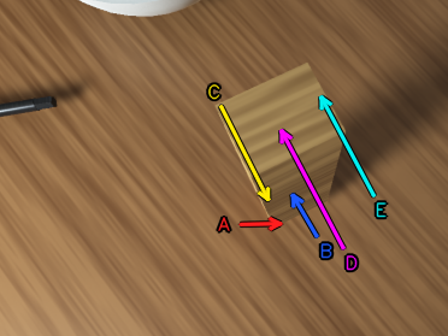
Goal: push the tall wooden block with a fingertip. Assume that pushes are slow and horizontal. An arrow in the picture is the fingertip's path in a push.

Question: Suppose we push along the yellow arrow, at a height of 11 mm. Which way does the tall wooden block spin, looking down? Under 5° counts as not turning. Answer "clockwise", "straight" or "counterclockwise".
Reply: counterclockwise
